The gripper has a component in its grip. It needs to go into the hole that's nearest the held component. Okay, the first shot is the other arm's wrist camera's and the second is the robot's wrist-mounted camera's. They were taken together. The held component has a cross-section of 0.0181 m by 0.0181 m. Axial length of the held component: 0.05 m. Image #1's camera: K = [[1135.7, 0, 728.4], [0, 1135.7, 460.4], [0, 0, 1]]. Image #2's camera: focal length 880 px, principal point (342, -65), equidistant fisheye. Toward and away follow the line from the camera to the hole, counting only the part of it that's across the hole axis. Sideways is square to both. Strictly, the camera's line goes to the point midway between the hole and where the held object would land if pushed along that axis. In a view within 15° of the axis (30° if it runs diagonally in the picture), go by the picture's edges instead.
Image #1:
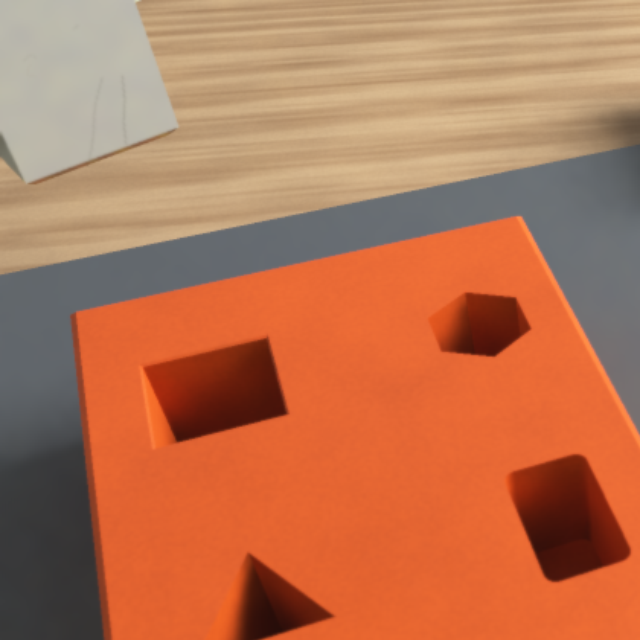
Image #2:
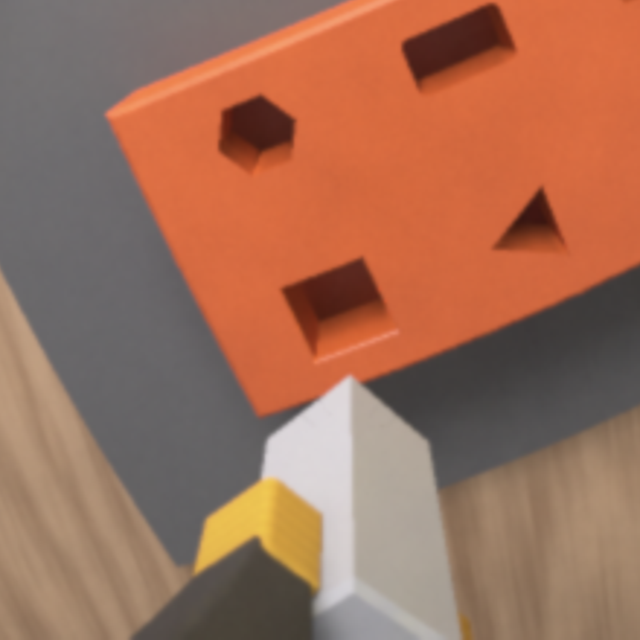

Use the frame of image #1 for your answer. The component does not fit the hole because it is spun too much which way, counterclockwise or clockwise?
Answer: counterclockwise
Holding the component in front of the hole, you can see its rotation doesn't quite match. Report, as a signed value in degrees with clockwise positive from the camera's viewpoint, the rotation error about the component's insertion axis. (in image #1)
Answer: -20 degrees
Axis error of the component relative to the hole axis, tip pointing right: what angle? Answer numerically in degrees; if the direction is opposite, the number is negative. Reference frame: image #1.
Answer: 0
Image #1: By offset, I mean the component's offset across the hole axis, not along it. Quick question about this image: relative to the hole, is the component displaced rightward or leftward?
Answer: It's displaced leftward.
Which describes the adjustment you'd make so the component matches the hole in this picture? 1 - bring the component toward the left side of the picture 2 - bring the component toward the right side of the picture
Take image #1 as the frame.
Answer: 2
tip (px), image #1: (74, 130)
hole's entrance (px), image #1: (213, 388)
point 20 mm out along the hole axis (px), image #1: (171, 285)
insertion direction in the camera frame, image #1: [-0.05, 0.67, 0.74]
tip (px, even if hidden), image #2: (347, 438)
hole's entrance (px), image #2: (339, 310)
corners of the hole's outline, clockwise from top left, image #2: (280, 289), (363, 257), (397, 330), (316, 361)
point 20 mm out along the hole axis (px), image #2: (339, 354)
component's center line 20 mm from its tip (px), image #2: (348, 510)
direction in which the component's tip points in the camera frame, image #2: [0.00, 0.00, 1.00]
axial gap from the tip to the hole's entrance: 44.9 mm
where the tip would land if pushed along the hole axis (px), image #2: (346, 324)
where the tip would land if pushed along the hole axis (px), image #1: (188, 395)
